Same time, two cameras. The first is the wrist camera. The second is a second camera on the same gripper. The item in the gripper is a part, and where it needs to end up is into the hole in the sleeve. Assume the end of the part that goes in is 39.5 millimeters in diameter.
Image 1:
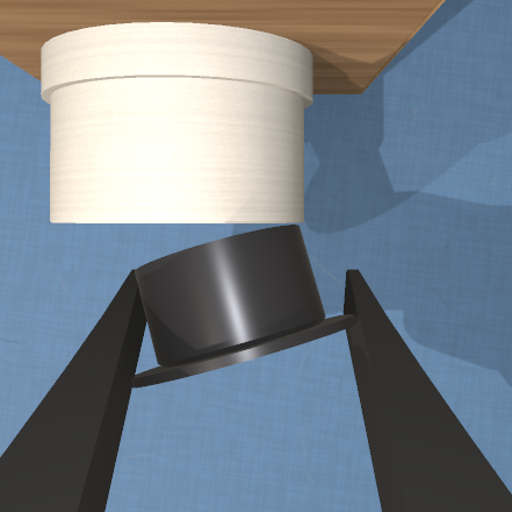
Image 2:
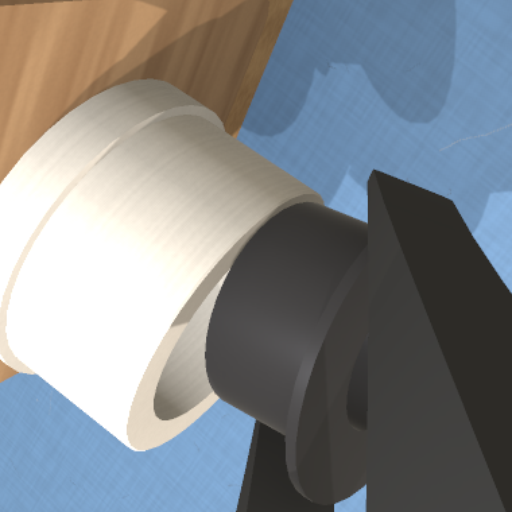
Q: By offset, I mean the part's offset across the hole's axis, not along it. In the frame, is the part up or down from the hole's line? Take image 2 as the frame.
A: It's up from the line in the frame.

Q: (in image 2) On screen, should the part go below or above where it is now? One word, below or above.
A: below

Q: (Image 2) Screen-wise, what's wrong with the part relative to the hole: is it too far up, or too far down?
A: It's too far up on the screen.

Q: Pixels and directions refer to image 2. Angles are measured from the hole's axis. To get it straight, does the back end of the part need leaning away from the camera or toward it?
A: Away from the camera

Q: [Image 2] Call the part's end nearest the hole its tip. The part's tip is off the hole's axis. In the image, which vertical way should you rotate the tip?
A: Up

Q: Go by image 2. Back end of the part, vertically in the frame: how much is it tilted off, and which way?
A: 8°, up

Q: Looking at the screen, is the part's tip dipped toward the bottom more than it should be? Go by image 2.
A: Yes

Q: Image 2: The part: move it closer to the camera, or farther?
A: Farther

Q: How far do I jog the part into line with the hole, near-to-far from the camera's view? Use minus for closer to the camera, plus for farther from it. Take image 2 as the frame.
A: +5.0 mm
